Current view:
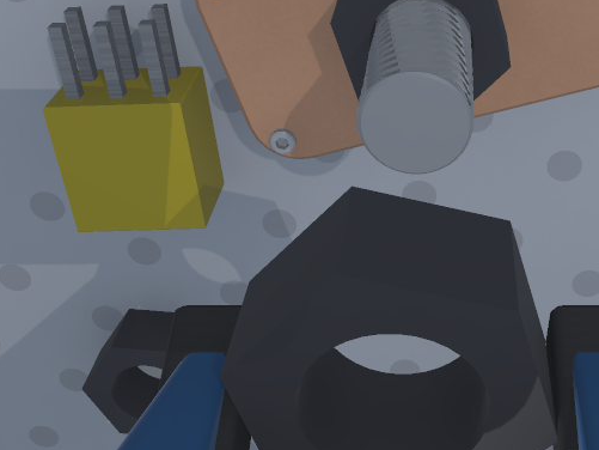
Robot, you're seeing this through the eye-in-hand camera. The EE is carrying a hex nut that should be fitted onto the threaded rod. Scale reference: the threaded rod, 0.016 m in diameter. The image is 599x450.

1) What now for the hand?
It's lined up and straight, so slide it straight on.
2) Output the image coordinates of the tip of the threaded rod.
(415, 125)
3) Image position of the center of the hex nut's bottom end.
(400, 309)
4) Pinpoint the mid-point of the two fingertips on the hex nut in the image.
(404, 323)
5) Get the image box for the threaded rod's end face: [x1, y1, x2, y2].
[361, 76, 468, 172]
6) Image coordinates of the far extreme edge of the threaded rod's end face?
(411, 172)
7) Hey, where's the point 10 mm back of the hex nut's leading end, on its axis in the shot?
(395, 380)
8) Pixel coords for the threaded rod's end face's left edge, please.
(360, 121)
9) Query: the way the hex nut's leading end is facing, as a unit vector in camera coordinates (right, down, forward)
[0.00, -0.51, 0.86]
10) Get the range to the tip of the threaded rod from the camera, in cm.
12.5 cm
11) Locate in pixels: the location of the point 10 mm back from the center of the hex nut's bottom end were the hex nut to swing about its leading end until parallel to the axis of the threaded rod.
(395, 380)
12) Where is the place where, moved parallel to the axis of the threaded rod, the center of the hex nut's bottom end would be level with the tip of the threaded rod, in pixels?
(415, 128)
